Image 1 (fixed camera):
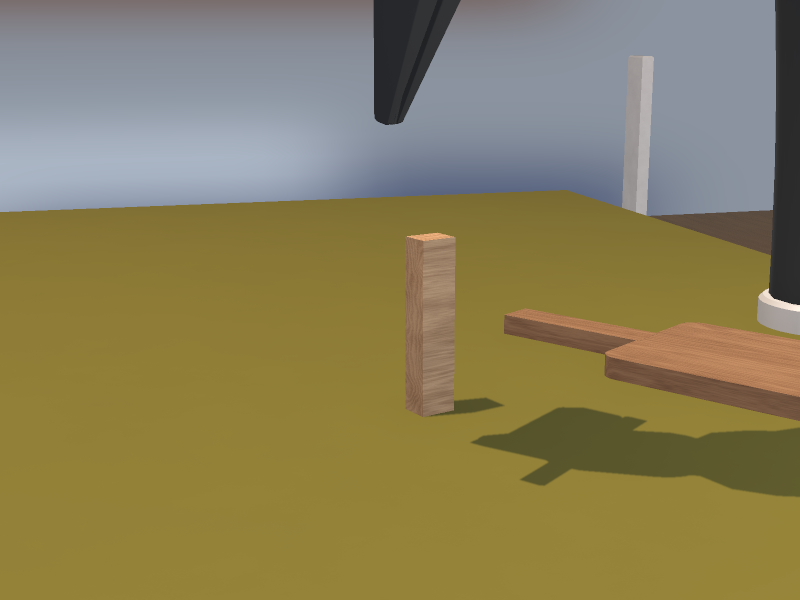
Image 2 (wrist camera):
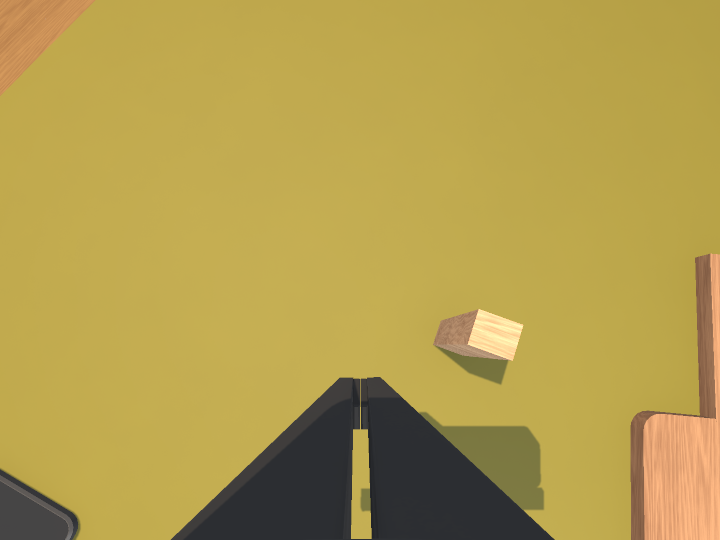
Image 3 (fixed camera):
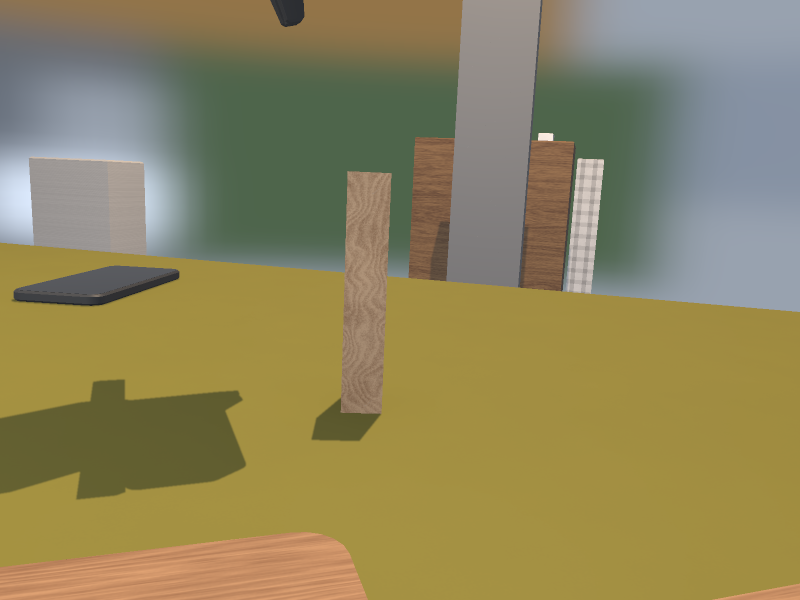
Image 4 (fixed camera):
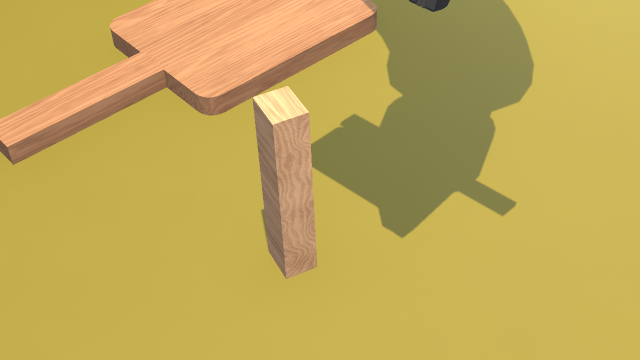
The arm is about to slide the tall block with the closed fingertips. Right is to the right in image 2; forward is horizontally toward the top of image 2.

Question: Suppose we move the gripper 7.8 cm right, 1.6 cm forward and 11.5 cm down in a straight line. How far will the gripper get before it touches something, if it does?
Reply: About 8.5 cm
